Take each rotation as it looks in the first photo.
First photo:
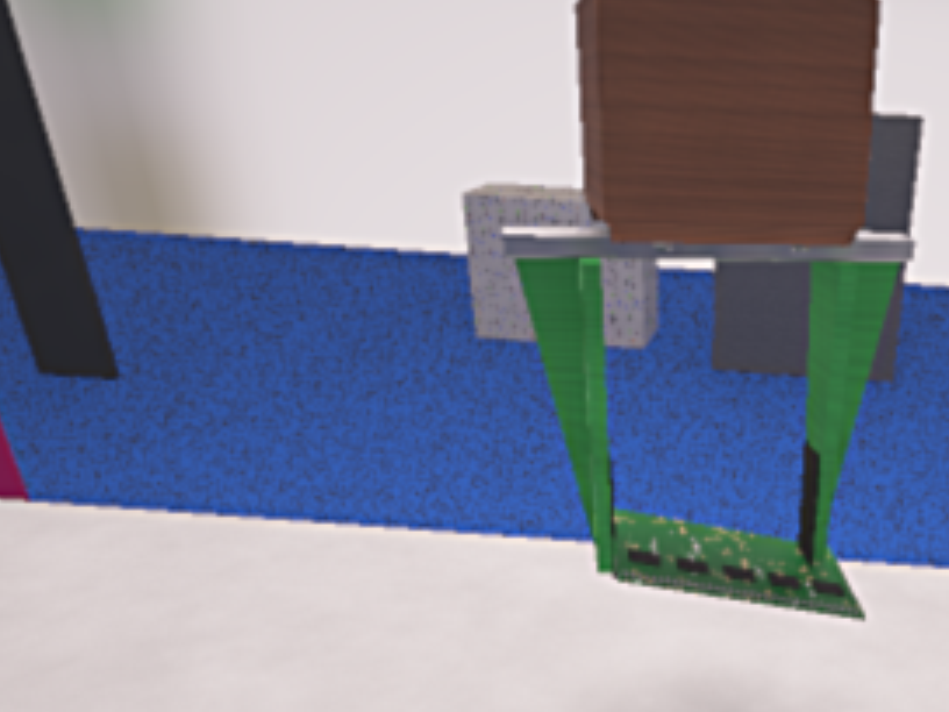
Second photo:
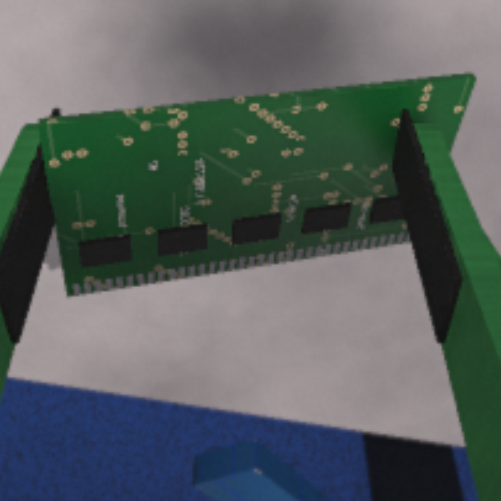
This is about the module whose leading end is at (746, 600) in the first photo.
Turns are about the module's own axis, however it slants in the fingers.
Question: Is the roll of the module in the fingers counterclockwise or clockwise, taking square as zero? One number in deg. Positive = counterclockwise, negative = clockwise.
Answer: -13
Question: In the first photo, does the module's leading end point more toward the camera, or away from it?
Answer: Toward
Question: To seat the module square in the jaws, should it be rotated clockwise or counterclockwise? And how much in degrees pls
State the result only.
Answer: Counterclockwise, 13°
